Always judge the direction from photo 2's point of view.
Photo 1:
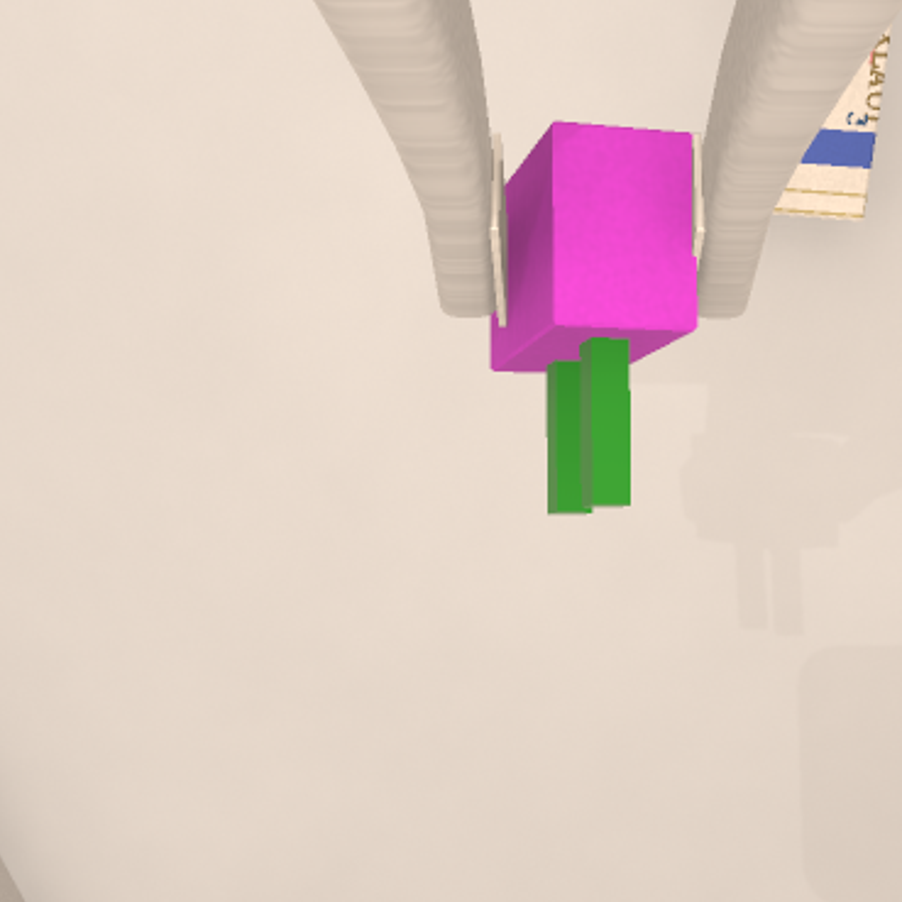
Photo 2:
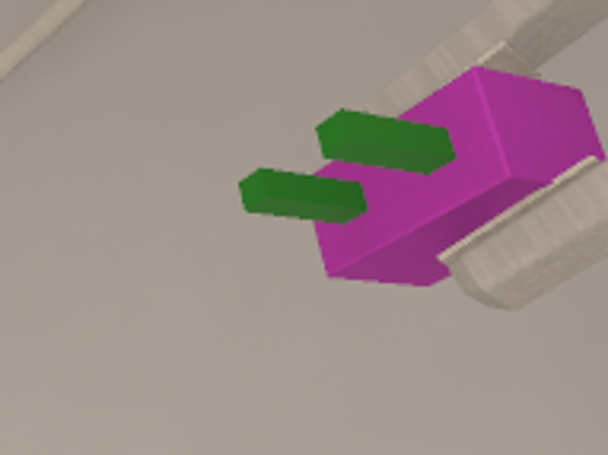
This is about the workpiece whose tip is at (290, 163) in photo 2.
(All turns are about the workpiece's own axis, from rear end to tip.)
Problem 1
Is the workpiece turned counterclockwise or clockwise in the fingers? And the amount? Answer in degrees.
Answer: 16 degrees clockwise

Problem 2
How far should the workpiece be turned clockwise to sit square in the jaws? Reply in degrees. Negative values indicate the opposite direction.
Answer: -16
